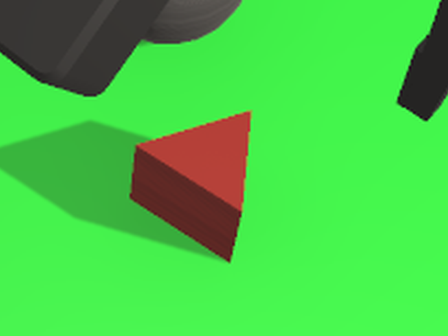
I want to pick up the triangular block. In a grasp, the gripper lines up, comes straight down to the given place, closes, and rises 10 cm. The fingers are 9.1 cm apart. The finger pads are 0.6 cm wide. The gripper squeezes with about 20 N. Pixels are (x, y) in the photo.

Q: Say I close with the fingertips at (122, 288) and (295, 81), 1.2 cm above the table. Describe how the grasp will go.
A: It's held firmly, and lifts cleanly.
